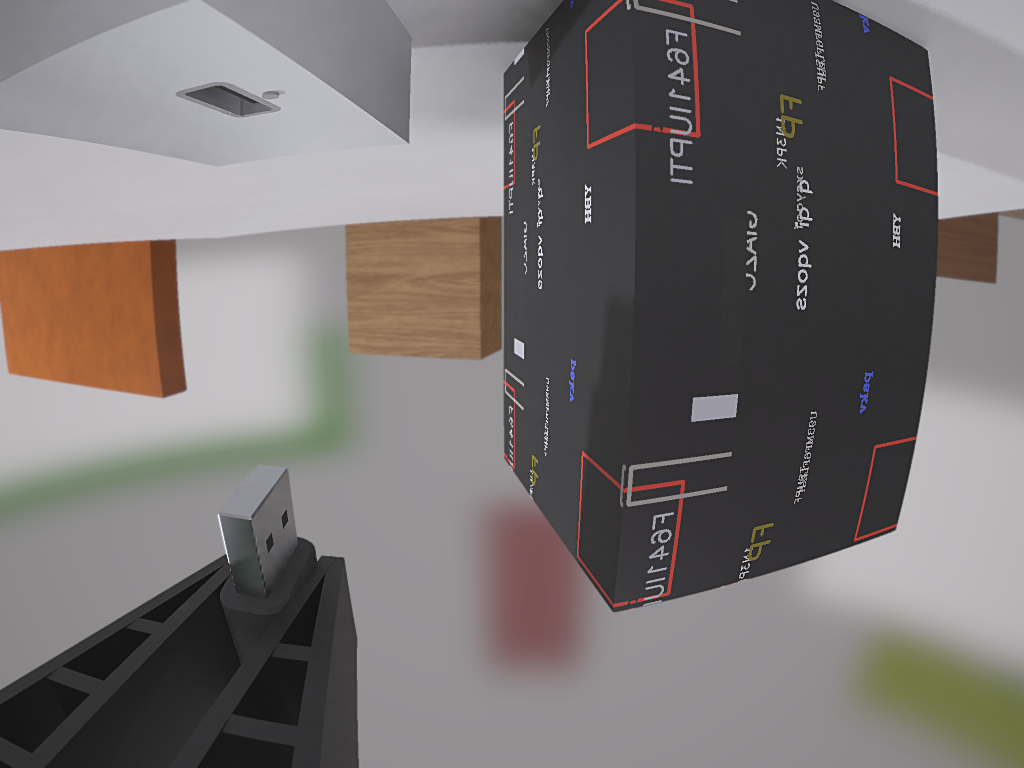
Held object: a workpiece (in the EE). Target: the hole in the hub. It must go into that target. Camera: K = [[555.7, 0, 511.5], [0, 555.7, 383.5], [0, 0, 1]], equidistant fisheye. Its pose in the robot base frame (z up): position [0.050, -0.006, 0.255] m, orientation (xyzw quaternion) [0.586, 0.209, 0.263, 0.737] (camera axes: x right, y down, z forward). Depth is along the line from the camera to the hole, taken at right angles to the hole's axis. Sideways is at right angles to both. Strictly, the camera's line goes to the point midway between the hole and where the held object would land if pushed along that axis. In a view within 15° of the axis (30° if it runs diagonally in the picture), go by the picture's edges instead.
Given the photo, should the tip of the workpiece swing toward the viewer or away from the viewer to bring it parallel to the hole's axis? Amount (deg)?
away, 7.9 degrees
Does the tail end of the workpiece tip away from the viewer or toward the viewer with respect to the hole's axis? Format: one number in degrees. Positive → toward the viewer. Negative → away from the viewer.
-7.9
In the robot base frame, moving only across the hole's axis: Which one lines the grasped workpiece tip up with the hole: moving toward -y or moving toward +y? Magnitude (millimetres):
-y, 2.9 mm
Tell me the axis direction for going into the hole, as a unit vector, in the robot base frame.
[0.00, 0.00, -1.00]
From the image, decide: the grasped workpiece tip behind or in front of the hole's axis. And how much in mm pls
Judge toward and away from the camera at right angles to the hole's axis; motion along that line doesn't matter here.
in front, 2.9 mm
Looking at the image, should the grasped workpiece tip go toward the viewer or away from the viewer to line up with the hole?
away
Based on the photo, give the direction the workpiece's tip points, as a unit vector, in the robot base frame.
[-0.02, 0.14, -0.99]
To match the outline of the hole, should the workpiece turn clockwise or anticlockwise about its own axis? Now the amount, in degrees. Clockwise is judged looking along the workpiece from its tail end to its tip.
anticlockwise, 4.3 degrees
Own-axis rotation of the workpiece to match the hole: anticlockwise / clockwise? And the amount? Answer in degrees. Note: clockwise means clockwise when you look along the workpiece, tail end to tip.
anticlockwise, 4.3 degrees
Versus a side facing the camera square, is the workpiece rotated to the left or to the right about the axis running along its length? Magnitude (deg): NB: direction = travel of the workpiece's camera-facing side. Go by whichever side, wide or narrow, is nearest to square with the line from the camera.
left, 28.4 degrees
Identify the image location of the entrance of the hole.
[231, 101]
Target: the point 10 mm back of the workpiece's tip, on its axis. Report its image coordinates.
[266, 555]
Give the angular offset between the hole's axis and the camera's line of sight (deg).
73.5 degrees
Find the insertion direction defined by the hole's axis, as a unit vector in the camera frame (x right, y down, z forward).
[0.00, -0.97, -0.23]
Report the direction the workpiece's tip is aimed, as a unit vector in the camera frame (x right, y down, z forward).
[0.07, -0.94, -0.34]
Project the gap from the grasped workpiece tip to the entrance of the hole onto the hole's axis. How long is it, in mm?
45.3 mm
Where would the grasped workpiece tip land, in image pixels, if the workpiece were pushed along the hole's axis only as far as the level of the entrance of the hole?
[234, 94]
